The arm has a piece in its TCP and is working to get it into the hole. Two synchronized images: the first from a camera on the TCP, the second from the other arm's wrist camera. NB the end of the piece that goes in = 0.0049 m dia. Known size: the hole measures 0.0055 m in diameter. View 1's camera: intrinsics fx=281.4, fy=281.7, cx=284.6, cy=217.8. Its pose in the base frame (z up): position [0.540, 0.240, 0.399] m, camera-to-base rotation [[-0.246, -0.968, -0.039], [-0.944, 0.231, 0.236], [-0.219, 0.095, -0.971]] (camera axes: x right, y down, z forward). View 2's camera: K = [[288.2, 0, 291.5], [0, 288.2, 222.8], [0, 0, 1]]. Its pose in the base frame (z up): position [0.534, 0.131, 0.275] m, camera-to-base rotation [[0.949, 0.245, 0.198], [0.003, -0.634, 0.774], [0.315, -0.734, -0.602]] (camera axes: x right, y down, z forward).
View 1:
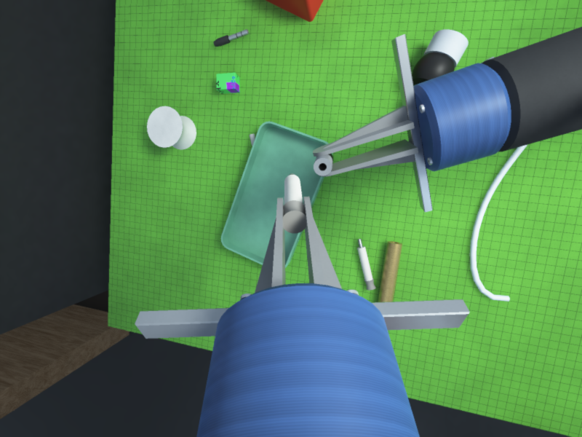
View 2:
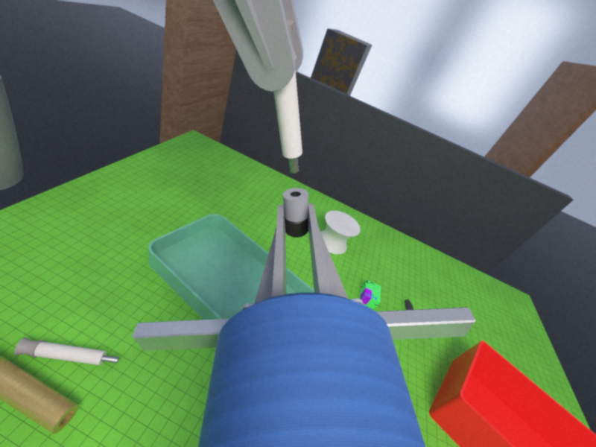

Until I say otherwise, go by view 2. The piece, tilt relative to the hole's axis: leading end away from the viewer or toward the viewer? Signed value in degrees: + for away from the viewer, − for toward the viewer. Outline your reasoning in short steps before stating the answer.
If it were straight, the piece would be seen about 65° from end-on
It's seen about 55° from end-on
Its rear end leans 65 - 55 = 10° toward the viewer, so its leading end points away from the viewer
Answer: 10
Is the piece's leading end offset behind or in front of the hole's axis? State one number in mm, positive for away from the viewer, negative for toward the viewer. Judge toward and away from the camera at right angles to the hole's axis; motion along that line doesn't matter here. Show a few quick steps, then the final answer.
View 2: leading end at (294, 170), hole at (295, 194)
View 1: leading end at (291, 176), hole at (322, 167)
Let g be the gap along the axis, d the offset away from view 2's camera, and s the offset to the right in view 2
s ≈ -0.2 mm
In view 2 it looks 13.1 mm out along the axis: 0.87 g + 0.49 d = 13.1
In view 1 it looks -19.9 mm across the axis (right is positive): -0.88 d - 0.47 s = -19.9
Solving: g = 2.3 mm, d = 22.7 mm
Answer: 22.7
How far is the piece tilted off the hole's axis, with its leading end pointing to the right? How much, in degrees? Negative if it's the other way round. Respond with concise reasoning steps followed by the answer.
Leading end at (294, 170)
30 mm back along its center line: (288, 120)
If it were straight, that would be at (292, 116)
The difference has a component of 3.8 px to the left
At about 2.0 px/mm, that's 3.8 / 2.0 = 1.9 mm
Its rear end leans asin(1.9 / 30) = 4° that way, so its leading end points to the right
Answer: 4
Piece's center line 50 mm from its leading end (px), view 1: (293, 205)
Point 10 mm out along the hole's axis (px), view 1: (321, 171)
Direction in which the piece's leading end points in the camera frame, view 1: [0.00, -0.45, 0.89]
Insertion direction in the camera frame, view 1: [0.18, -0.44, 0.88]
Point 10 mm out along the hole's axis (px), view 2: (294, 176)
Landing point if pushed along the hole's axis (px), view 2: (294, 174)
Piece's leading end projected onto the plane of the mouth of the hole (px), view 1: (292, 175)
